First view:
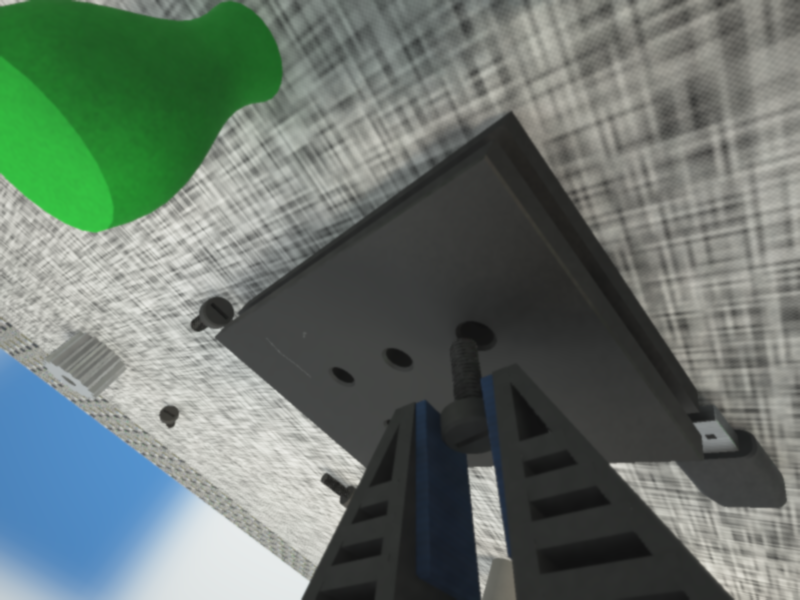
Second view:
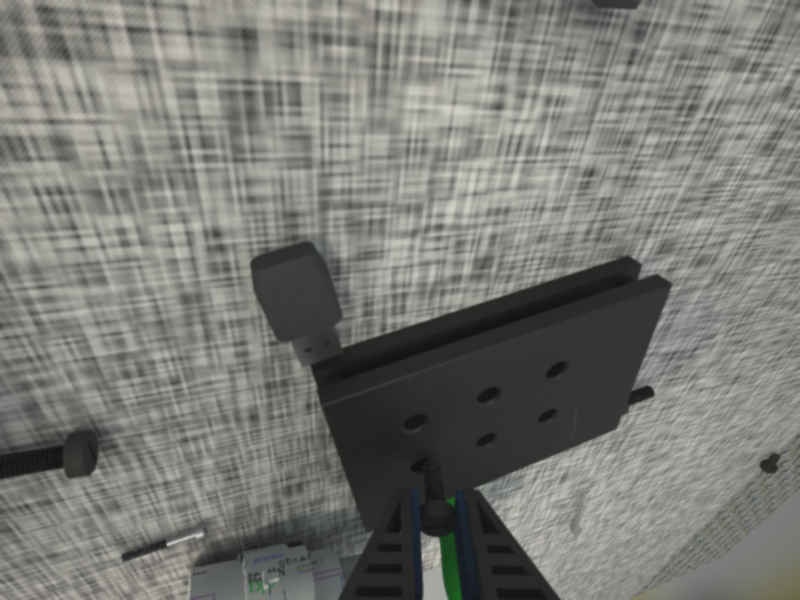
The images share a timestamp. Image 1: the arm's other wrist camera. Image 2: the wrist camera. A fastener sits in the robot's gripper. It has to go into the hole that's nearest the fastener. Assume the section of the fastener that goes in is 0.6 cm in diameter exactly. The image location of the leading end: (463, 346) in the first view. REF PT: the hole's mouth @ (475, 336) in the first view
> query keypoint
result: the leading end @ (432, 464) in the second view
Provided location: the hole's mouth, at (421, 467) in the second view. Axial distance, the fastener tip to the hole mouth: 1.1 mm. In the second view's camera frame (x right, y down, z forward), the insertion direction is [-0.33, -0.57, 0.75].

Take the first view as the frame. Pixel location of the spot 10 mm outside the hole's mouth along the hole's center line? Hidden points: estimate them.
(461, 372)
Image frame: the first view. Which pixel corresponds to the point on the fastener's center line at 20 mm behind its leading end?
(473, 428)
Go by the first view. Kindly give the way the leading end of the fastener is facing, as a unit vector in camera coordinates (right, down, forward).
[0.04, -0.65, 0.76]
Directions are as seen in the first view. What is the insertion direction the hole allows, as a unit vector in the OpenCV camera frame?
[0.39, -0.65, 0.65]
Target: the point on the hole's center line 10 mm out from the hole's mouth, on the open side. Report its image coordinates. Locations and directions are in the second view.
(432, 494)
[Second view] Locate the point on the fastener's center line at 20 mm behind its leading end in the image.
(436, 520)
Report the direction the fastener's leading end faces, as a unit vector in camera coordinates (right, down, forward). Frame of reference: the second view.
[0.01, -0.47, 0.88]
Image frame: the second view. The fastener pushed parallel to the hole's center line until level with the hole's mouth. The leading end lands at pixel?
(430, 461)
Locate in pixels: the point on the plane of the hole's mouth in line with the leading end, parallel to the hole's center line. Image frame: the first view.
(464, 343)
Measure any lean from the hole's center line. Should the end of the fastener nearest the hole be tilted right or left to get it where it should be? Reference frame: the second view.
left
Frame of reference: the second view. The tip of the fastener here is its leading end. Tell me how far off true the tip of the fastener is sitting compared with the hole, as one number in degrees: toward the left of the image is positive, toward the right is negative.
-16°
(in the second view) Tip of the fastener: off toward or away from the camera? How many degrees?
Away, 14°
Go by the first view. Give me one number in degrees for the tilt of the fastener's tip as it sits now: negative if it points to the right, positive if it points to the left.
+20°
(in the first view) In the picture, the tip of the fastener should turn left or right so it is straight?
right
